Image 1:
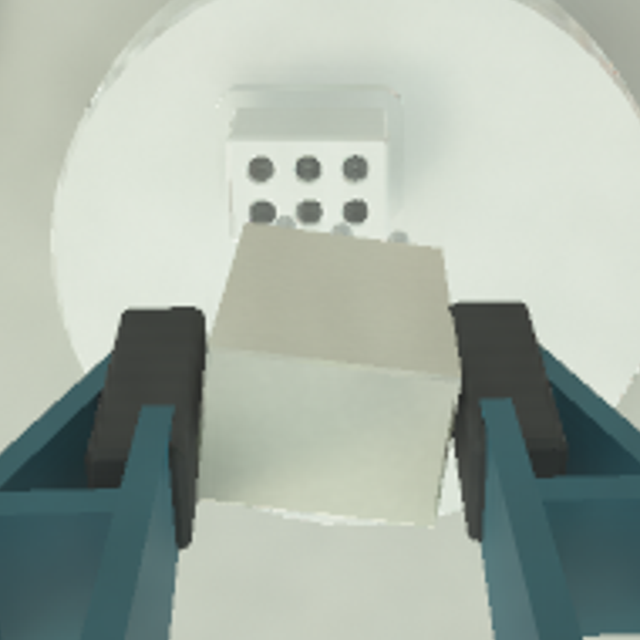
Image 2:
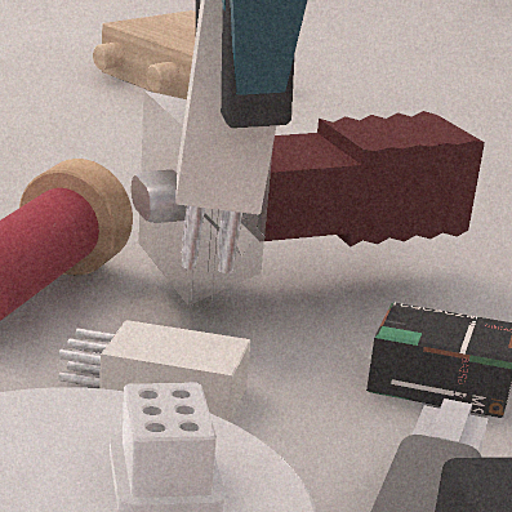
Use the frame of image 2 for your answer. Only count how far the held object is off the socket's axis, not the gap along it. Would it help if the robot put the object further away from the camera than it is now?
Yes
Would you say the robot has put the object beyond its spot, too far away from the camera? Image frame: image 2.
No
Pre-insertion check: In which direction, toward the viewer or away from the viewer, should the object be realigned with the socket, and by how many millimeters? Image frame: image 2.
Away from the viewer, 3 mm
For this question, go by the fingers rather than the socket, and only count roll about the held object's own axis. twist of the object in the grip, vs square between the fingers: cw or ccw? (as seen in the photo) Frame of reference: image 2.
cw
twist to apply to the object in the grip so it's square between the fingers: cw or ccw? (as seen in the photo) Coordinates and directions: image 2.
ccw
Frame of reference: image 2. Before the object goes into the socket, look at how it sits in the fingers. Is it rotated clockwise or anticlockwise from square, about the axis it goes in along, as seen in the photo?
It's rotated clockwise from square.
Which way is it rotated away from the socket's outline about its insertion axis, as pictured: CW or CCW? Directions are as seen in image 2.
CW
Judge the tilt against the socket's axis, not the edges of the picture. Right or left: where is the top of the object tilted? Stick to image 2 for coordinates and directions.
right
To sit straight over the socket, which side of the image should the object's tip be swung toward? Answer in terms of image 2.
Right
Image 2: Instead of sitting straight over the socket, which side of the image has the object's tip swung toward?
Left
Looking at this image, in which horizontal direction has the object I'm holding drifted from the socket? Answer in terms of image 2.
To the right.
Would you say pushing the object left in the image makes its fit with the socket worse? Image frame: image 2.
No
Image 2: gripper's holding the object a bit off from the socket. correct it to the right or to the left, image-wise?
to the left
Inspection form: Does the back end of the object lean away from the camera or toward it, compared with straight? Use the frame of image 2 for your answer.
The back end leans 2° away from the camera.
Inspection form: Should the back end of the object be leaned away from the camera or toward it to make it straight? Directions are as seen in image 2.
The back end should be leaned 2° toward the camera.
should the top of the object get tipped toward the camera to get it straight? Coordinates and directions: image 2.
yes
